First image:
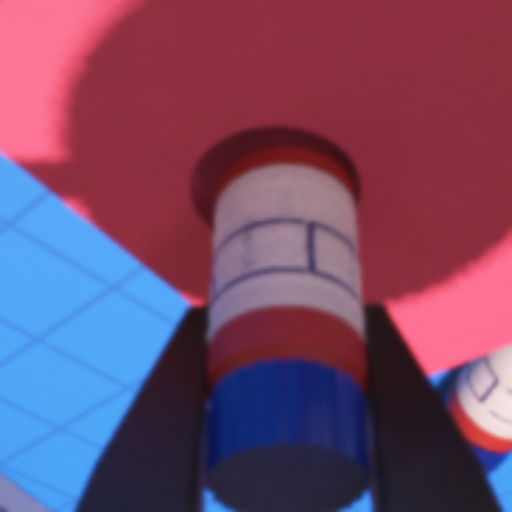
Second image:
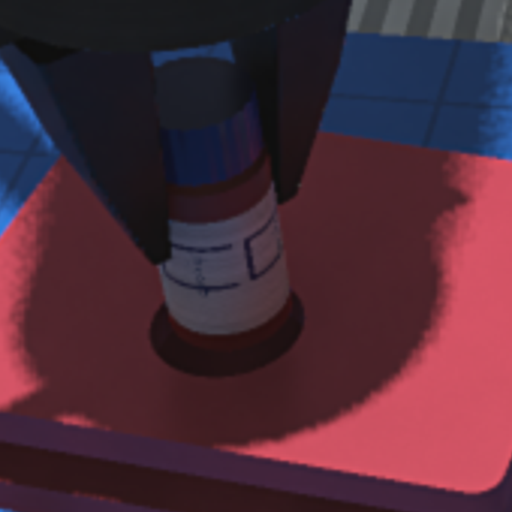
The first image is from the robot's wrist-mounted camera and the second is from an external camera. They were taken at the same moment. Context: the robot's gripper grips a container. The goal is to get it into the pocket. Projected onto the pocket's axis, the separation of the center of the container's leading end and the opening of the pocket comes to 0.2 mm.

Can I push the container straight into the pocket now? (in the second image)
Yes. It's lined up and straight, so guide it straight in.
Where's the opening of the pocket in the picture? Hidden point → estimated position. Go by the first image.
(275, 191)
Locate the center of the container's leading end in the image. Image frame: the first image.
(285, 188)
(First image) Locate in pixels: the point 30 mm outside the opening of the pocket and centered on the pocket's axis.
(275, 340)
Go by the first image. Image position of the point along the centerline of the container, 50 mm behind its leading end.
(287, 466)
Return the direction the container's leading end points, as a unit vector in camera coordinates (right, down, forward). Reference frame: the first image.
[0.00, -0.74, 0.67]
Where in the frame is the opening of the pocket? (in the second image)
(227, 323)
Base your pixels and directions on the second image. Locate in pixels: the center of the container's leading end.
(232, 316)
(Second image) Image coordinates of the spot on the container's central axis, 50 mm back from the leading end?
(193, 104)
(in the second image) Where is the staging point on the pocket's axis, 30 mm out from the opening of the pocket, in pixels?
(204, 200)
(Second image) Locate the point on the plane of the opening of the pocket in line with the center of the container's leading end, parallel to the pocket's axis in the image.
(232, 317)
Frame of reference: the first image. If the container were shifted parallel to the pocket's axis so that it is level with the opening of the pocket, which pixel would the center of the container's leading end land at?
(285, 187)
